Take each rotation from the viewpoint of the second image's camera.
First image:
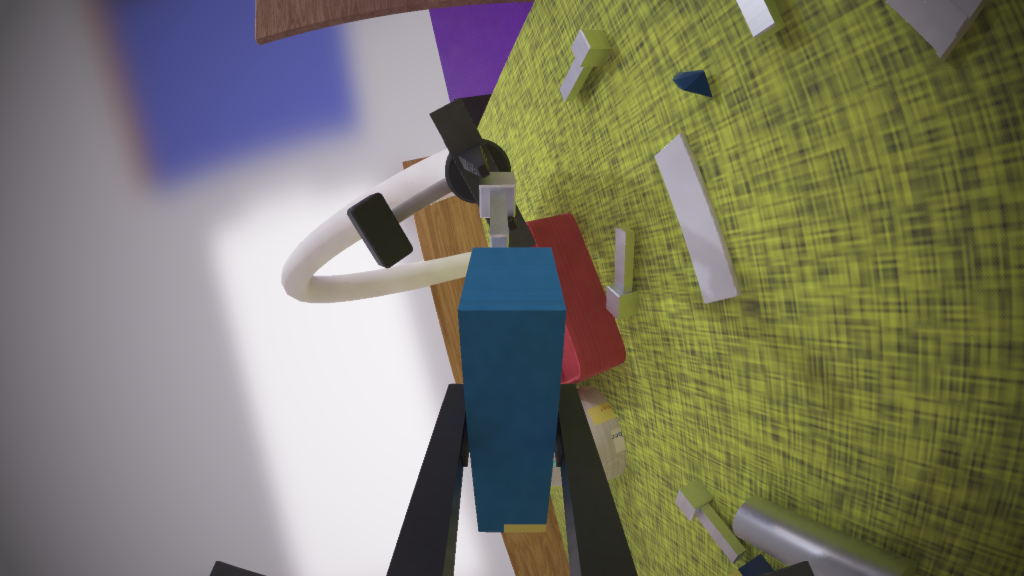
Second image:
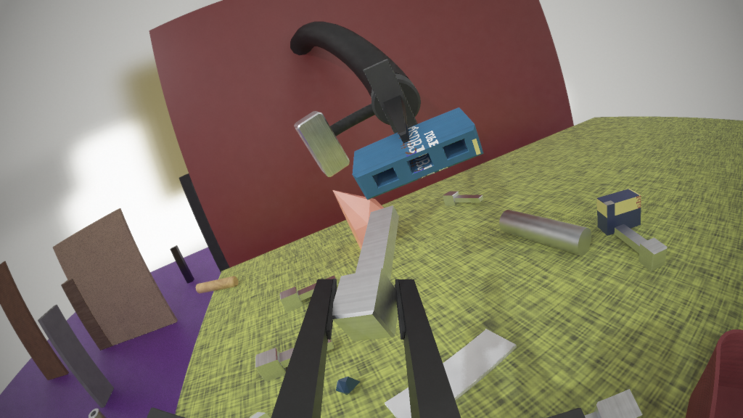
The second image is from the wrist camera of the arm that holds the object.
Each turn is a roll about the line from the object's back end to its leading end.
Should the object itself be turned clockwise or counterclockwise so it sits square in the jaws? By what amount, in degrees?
Clockwise, 27°
